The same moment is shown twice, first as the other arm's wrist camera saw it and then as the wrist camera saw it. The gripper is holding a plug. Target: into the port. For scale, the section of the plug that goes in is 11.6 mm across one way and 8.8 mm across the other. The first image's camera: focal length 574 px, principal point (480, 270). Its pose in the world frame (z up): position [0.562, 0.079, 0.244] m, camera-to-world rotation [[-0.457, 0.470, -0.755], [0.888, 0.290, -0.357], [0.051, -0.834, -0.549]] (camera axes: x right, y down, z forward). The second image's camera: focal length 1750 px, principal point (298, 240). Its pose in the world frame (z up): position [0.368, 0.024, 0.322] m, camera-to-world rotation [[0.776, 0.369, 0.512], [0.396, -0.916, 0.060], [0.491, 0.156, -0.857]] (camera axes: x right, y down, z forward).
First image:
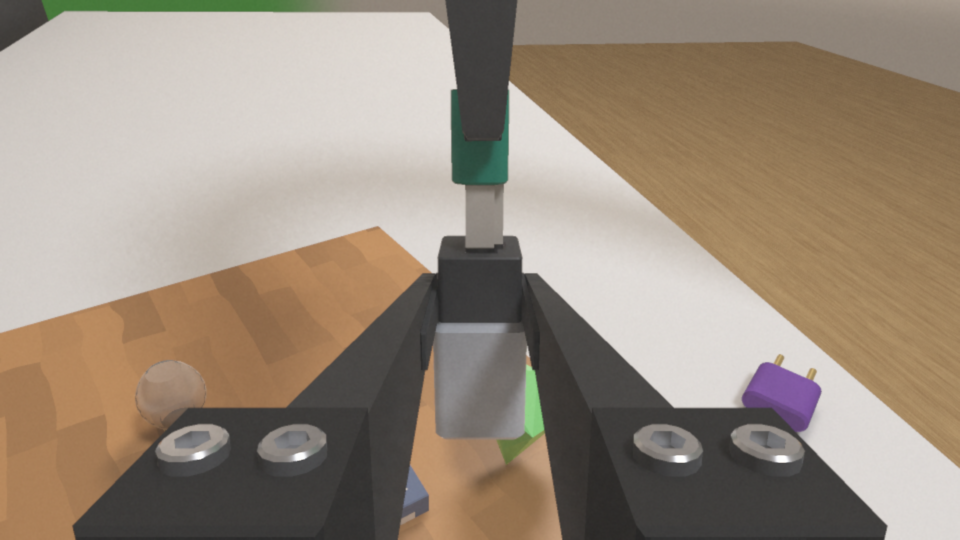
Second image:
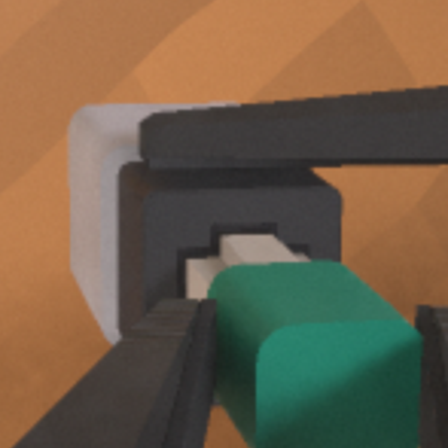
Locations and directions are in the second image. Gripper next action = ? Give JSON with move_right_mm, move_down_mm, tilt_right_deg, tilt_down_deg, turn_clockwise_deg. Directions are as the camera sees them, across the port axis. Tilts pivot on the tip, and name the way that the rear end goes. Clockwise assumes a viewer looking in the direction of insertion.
{"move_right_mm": 0.0, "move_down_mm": 0.0, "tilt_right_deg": 0, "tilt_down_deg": 0, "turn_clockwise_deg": 0}
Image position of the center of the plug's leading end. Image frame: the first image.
(479, 242)
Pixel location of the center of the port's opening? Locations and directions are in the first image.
(479, 245)
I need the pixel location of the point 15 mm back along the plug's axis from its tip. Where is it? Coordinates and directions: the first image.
(479, 180)
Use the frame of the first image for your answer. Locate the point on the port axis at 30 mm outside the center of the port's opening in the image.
(479, 117)
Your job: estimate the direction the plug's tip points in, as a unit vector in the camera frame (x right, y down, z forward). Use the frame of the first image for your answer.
[0.00, 0.95, 0.31]
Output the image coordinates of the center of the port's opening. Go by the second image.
(242, 286)
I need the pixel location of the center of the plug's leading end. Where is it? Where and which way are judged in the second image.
(245, 288)
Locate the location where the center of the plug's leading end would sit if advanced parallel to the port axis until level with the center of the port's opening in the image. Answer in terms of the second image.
(243, 286)
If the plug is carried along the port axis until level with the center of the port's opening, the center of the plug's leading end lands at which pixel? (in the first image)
(479, 245)
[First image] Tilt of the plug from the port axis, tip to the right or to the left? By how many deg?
0°
